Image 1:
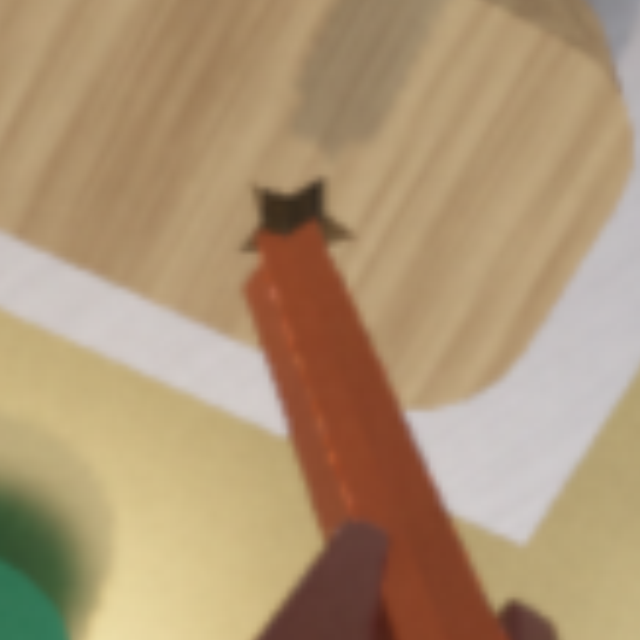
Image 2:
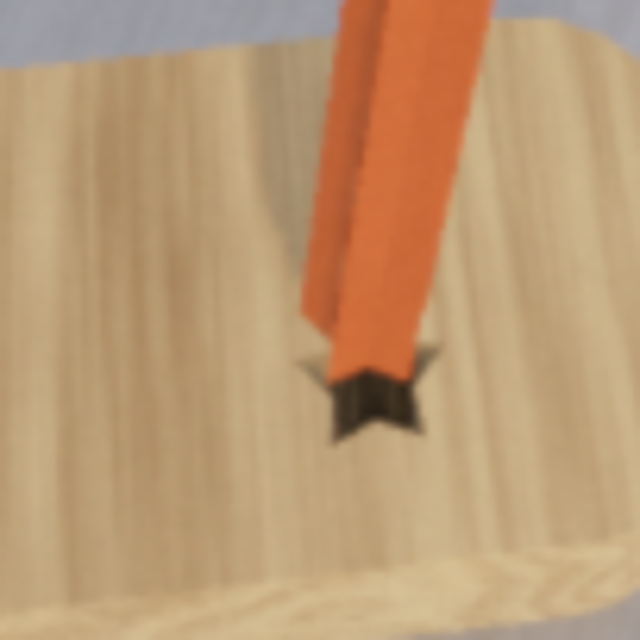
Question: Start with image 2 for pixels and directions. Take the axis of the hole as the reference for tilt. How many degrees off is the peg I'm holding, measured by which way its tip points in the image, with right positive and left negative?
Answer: -7°
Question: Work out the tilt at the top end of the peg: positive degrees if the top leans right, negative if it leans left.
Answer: +7°
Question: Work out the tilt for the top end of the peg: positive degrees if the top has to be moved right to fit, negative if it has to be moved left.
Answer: -7°
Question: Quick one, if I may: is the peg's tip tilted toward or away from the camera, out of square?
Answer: Toward
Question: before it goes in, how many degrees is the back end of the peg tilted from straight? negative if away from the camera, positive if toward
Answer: -9°
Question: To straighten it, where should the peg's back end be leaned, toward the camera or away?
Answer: It should be leaned toward the camera.
